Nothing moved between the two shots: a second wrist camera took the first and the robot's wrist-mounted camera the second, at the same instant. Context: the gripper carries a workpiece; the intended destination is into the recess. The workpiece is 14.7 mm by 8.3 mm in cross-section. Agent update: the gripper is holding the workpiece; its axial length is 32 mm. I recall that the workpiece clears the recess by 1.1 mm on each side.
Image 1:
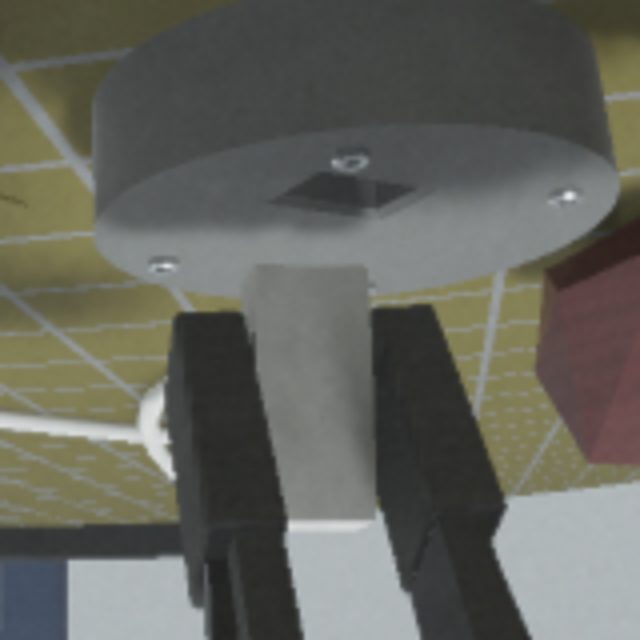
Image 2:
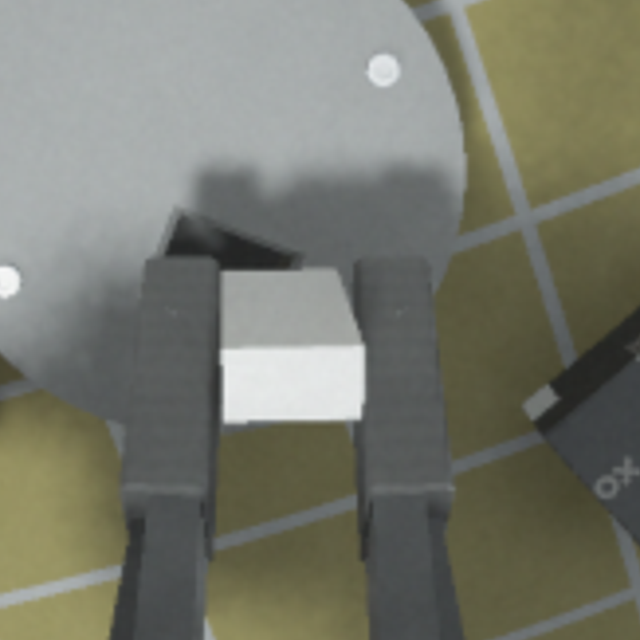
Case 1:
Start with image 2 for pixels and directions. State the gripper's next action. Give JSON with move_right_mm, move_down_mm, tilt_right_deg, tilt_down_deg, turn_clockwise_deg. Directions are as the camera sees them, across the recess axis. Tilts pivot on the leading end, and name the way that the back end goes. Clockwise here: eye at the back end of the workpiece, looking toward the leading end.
{"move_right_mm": -7.6, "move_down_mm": -1.1, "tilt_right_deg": -2, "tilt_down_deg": -1, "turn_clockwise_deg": 22}
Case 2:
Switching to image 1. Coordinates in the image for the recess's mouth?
(352, 197)
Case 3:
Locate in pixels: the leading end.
(304, 275)
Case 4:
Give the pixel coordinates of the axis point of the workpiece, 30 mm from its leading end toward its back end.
(308, 510)
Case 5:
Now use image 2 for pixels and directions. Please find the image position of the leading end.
(279, 300)
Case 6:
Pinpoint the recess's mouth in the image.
(223, 271)
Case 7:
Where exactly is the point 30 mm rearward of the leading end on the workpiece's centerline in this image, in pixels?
(292, 378)
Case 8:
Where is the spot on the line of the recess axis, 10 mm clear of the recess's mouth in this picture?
(220, 290)
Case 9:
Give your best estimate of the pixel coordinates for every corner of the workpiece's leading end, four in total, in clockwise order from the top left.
(222, 270), (336, 269), (335, 329), (223, 330)
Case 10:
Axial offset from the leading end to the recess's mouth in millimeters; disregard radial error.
11 mm
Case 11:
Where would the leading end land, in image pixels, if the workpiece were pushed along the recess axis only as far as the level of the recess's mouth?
(278, 279)
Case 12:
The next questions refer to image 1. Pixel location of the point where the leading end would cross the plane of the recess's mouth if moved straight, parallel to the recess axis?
(298, 194)
